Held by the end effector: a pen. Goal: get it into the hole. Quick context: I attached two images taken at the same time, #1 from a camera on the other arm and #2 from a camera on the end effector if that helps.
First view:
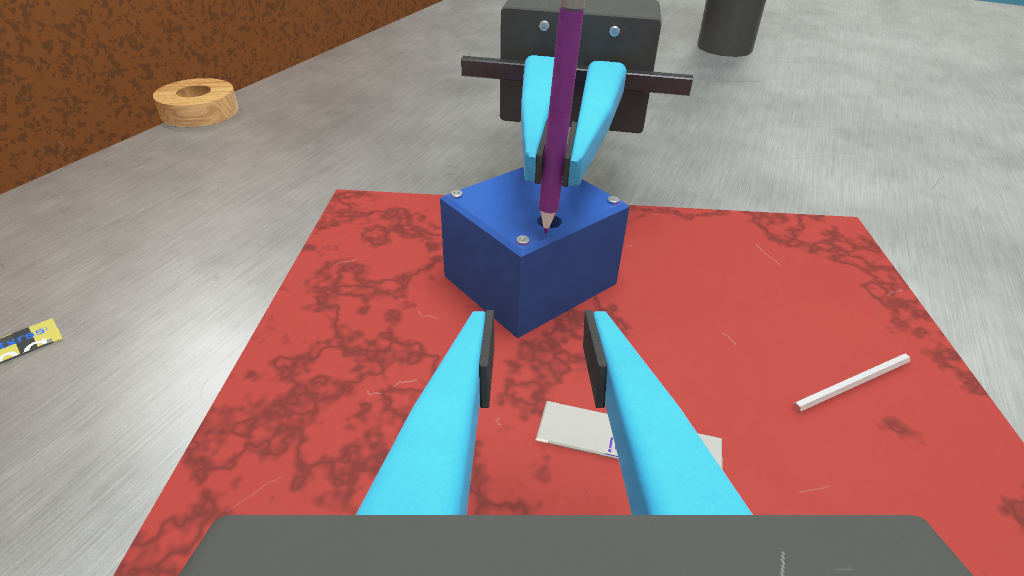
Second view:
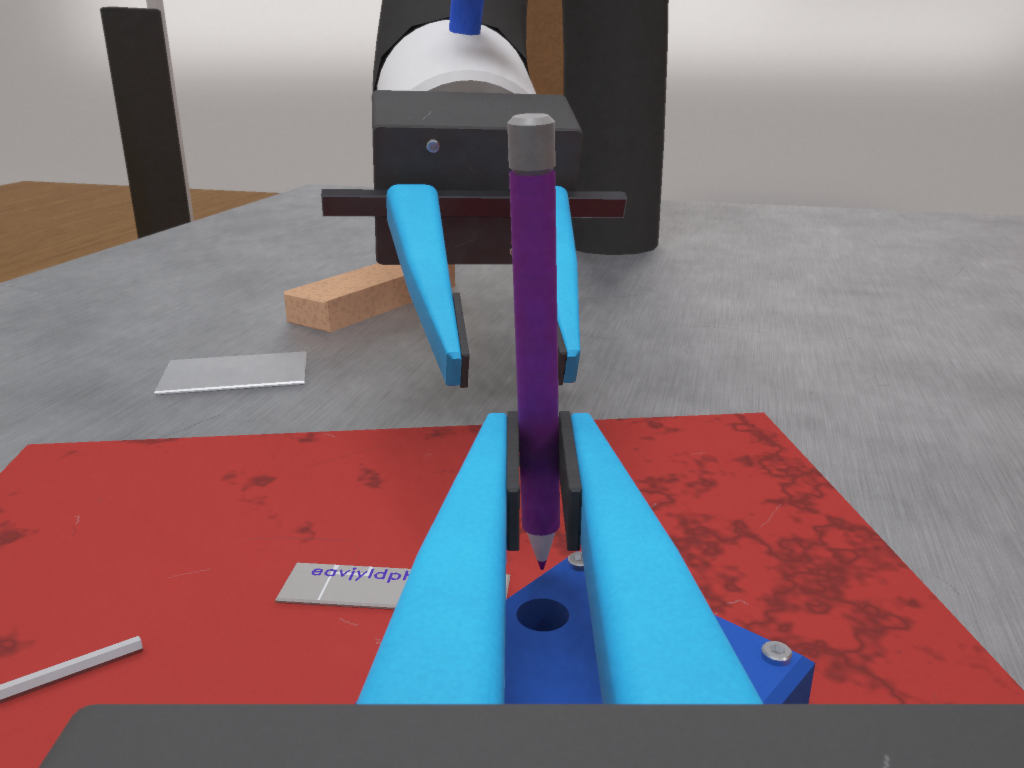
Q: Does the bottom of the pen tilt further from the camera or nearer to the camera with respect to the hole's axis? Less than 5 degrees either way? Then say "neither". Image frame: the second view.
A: neither
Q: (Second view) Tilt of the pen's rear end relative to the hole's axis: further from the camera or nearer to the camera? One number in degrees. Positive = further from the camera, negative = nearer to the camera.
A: -3
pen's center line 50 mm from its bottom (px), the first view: (559, 112)
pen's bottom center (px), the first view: (545, 233)
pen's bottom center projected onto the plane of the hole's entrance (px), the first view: (545, 237)
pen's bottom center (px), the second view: (542, 568)
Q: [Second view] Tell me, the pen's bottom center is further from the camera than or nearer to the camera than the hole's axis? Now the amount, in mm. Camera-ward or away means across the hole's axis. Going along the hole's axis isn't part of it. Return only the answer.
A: further, 13 mm
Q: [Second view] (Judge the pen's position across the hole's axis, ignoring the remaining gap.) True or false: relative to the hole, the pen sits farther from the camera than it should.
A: True
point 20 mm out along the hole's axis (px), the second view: (544, 528)
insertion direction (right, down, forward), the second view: [0.00, 0.93, 0.38]
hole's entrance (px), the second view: (542, 614)
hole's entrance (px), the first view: (549, 221)
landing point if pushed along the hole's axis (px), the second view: (541, 577)
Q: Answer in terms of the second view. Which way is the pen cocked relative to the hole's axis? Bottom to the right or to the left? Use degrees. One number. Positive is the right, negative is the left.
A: 2
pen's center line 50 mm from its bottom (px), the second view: (536, 353)
